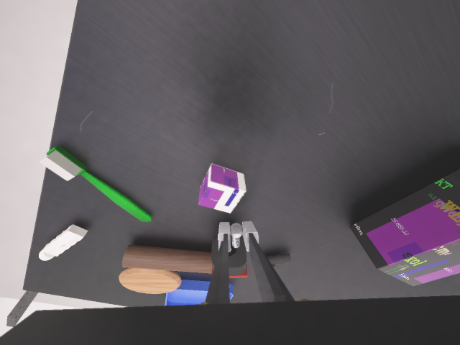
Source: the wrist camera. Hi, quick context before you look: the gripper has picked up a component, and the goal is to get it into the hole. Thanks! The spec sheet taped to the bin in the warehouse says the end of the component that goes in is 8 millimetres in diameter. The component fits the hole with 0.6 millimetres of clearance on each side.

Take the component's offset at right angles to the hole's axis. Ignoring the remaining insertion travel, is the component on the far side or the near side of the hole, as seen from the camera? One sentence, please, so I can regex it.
It is on the near side.

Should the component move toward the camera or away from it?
away

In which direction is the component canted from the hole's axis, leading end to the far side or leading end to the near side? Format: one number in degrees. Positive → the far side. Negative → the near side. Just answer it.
0

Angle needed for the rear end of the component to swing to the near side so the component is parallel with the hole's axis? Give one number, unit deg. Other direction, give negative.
0
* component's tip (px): (236, 244)
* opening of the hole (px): (228, 247)
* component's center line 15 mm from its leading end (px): (236, 236)
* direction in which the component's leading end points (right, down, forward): [0.02, 0.79, 0.62]
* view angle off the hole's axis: 28 deg
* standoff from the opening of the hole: 12.4 mm
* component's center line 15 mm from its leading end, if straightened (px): (236, 236)
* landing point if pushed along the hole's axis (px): (235, 250)
